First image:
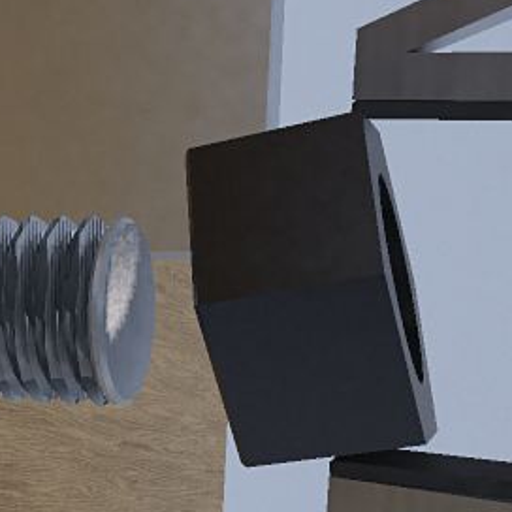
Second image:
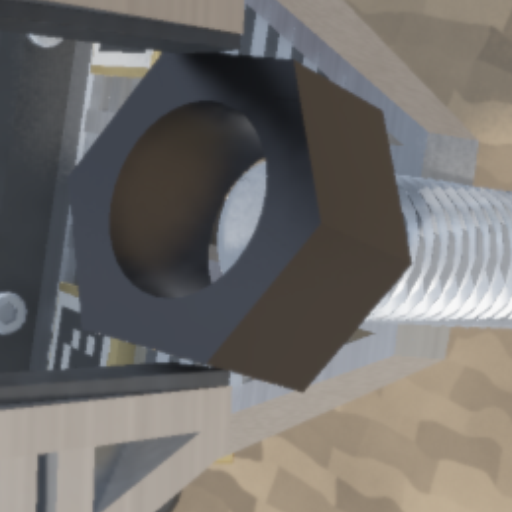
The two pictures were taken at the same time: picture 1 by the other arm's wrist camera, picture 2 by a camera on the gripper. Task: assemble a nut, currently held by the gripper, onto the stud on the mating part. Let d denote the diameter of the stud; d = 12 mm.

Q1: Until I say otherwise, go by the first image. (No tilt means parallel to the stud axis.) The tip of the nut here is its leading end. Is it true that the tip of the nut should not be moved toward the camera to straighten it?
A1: Yes
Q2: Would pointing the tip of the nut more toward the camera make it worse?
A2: Yes
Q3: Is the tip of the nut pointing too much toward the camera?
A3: Yes
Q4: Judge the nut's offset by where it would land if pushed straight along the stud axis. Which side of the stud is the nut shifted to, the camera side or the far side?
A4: The far side, 5 mm.
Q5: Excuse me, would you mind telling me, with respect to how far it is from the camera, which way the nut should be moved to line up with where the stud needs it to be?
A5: Nearer the camera
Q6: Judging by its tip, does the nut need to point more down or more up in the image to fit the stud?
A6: up
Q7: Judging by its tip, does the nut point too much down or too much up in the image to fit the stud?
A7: down
